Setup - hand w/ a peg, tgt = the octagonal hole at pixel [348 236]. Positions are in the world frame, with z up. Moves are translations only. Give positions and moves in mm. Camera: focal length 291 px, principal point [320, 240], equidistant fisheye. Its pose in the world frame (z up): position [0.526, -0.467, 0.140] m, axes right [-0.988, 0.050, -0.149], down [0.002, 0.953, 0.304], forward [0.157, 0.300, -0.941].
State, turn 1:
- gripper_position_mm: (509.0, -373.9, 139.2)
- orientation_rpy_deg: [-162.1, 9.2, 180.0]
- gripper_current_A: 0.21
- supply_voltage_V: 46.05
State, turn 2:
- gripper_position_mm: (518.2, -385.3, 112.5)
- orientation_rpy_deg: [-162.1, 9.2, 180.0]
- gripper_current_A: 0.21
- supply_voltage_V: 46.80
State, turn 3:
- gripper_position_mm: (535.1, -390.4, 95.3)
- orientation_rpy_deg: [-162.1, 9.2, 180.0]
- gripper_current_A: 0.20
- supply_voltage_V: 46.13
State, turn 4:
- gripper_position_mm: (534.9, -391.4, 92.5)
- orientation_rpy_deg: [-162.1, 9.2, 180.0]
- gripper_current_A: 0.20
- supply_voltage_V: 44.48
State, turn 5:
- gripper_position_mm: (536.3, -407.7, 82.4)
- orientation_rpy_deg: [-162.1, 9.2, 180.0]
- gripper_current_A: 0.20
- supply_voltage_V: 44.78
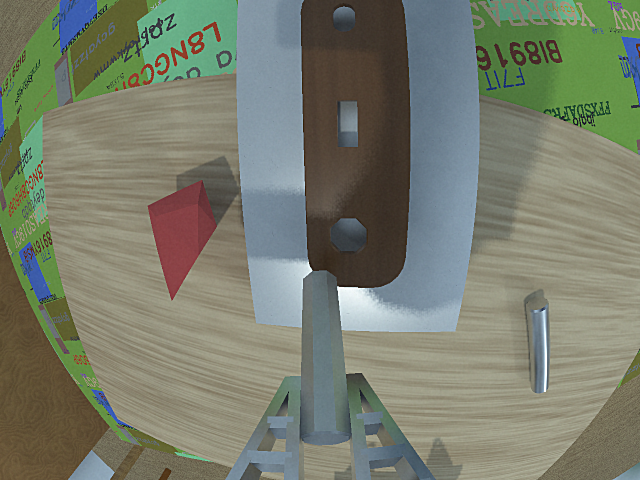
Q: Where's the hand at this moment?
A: (536.3, -407.7, 82.4)
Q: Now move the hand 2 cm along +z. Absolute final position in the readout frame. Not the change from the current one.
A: (536.3, -407.7, 102.4)
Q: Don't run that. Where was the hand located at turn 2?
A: (518.2, -385.3, 112.5)
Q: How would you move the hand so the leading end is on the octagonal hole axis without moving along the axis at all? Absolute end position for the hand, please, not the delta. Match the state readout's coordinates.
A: (526.4, -421.8, 82.4)
